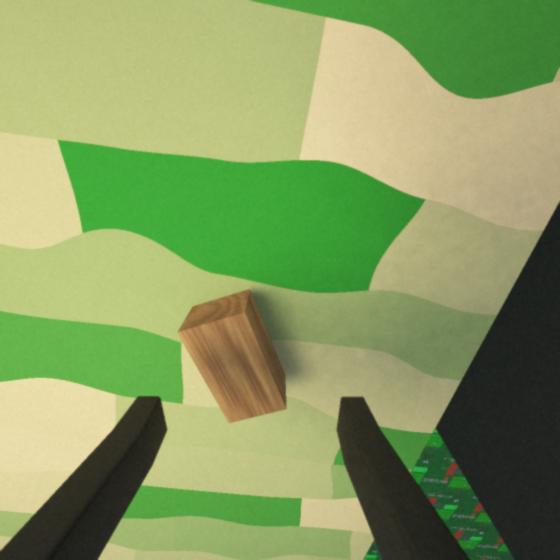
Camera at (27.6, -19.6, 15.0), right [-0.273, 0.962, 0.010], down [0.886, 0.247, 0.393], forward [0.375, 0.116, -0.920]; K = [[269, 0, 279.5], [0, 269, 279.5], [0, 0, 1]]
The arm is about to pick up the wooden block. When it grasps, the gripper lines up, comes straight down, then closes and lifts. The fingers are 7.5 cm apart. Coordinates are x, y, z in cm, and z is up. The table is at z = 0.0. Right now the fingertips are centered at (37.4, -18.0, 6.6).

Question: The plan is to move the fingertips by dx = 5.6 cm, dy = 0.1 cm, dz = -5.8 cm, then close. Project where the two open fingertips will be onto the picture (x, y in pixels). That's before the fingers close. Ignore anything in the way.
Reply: (189, 401) and (295, 401)

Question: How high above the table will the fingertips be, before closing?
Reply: 0.9 cm

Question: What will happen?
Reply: It slips out as the fingers close.
